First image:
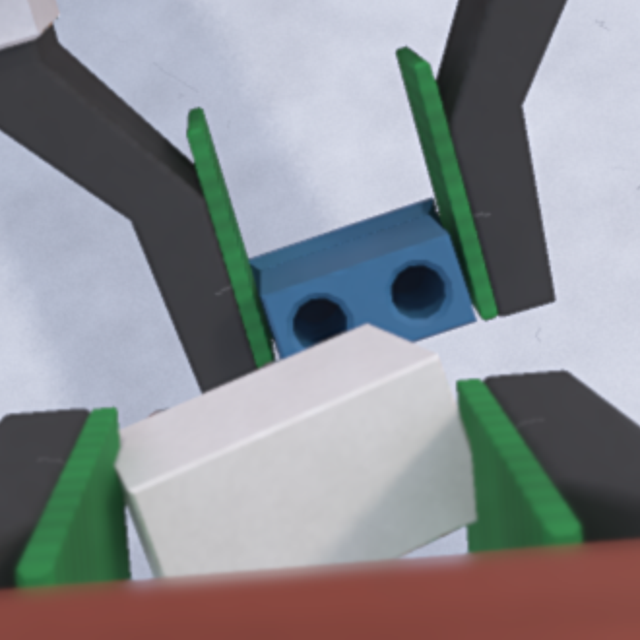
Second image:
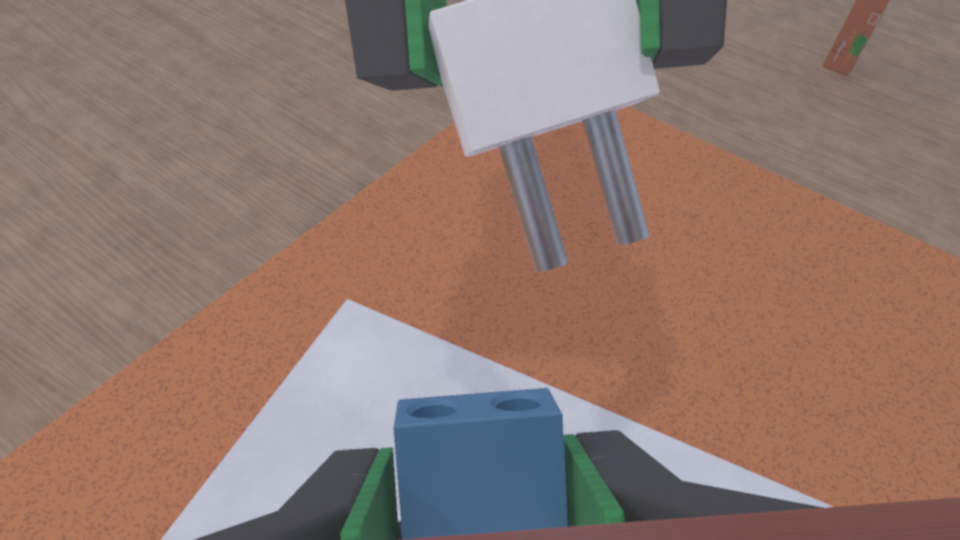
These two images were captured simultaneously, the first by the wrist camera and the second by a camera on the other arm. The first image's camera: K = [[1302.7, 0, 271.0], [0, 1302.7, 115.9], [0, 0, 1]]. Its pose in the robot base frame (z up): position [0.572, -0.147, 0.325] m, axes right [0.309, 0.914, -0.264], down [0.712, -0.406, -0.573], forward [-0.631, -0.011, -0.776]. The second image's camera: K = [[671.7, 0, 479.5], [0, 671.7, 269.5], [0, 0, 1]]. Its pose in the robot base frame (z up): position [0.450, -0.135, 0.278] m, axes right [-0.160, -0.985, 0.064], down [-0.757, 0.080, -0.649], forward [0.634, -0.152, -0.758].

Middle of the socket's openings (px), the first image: [369, 309]
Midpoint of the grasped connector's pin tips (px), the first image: [220, 408]
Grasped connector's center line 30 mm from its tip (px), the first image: [298, 483]
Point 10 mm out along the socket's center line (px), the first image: [377, 327]
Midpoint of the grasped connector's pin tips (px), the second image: [592, 253]
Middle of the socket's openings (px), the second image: [475, 404]
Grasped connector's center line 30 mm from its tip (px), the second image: [531, 39]
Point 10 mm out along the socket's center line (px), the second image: [471, 336]
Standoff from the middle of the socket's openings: 20 mm
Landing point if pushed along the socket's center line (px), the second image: [597, 394]
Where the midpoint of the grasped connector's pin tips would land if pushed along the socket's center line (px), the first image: [226, 360]
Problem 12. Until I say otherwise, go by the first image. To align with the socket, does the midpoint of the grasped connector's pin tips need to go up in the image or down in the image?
Up
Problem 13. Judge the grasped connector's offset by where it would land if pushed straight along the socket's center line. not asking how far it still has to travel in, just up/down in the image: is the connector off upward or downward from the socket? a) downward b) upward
a
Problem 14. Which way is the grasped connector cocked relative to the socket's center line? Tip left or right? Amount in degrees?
Left, 13°
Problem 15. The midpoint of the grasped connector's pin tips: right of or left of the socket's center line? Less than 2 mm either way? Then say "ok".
Left
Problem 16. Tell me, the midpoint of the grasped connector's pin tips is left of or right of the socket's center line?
Left
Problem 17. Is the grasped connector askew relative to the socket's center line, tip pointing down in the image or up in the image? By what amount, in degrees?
Down, 4°
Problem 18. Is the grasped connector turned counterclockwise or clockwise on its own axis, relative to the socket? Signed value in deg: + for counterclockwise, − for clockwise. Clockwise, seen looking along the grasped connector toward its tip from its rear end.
+1
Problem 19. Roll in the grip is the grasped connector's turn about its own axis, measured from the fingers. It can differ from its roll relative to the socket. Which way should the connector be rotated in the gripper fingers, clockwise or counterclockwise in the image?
Clockwise
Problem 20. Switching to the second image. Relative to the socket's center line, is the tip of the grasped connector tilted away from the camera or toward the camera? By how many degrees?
Away, 1°
